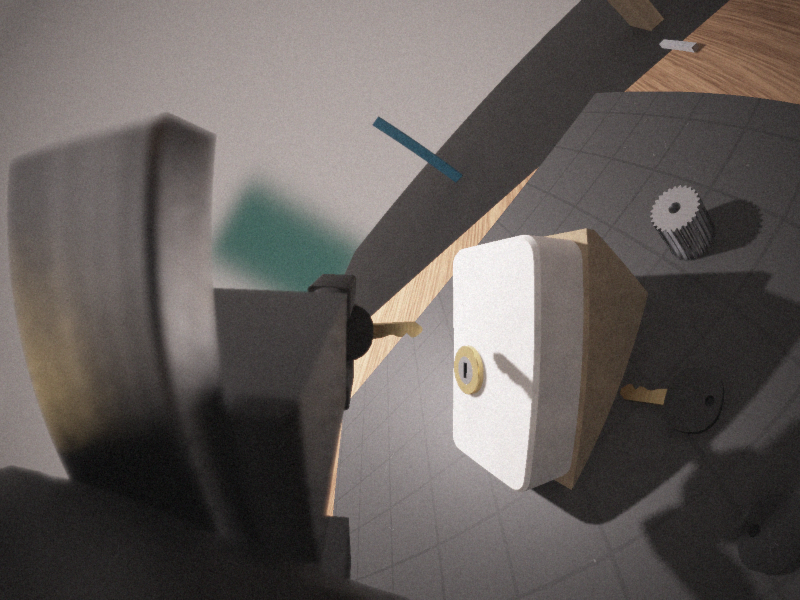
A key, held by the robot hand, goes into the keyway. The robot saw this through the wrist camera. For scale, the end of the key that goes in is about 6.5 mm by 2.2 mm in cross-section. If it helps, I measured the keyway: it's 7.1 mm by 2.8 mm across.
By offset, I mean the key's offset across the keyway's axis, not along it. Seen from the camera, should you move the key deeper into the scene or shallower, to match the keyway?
Shallower
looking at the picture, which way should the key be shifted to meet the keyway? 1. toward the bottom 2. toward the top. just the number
1
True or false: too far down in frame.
False
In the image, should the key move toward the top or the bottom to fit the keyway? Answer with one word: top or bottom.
bottom
